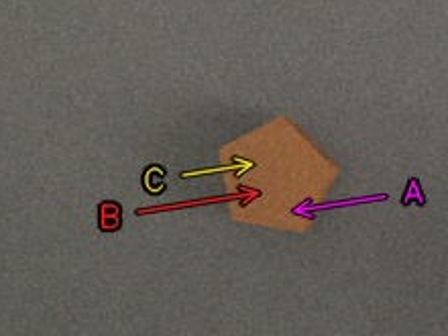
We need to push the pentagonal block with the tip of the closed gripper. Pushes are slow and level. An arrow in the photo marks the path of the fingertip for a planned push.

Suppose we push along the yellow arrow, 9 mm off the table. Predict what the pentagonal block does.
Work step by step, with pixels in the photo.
The push goes from (182, 175) to (251, 164).
In the photo, it goes mostly right.
The center of mass is at (278, 177).
The push's line passes above the center of mass.
Pushing right, above the center of mass, turns it clockwise.
Answer: It slides, and turns clockwise by about 10° (seen from above).
